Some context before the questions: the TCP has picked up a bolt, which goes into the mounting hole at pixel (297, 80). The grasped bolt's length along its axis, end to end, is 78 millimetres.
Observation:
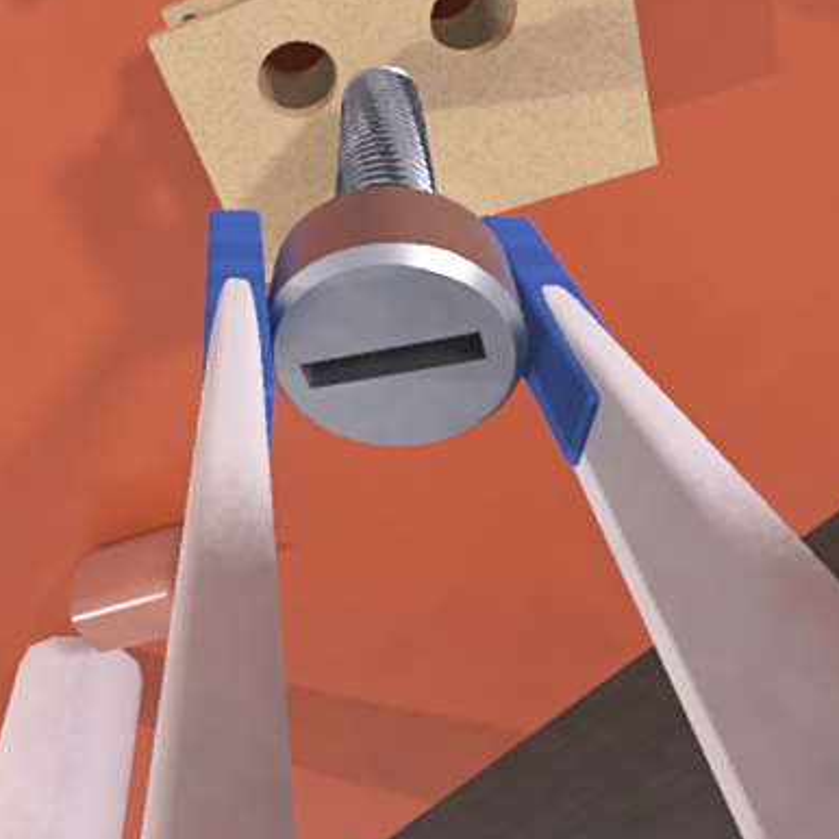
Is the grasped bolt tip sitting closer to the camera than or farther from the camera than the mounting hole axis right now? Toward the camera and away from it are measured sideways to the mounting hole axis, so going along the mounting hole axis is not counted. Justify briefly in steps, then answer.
Tip at (380, 101), mounting hole at (297, 80)
Gap along the axis ≈ 9.7 mm
Pushed straight in, it lands at (374, 84)
Its miss has a component of 24.1 px farther from the camera
Scale that way ≈ 4.42 px/mm
Offset = 24.1 / 4.42 = 5.5 mm
=> farther

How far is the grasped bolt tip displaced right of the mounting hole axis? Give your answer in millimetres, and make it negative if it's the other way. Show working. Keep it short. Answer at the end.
Tip at (380, 101), mounting hole at (297, 80)
Gap along the axis ≈ 9.7 mm
Pushed straight in, it lands at (374, 84)
Its miss has a component of 74.0 px right
Scale that way ≈ 4.76 px/mm
Offset = 74.0 / 4.76 = 15.5 mm
=> 15.5

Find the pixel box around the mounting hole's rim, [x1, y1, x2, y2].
[257, 40, 338, 117]

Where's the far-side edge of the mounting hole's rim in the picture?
(307, 116)

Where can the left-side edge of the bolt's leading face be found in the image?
(345, 108)

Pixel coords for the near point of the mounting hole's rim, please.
(287, 42)

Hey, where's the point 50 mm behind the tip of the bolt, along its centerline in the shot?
(385, 231)

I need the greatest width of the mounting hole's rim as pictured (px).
81 px

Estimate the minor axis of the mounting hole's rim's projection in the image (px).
76 px

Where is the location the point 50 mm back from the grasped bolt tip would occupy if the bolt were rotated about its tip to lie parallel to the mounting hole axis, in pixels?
(426, 225)

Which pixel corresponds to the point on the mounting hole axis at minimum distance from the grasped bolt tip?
(299, 96)
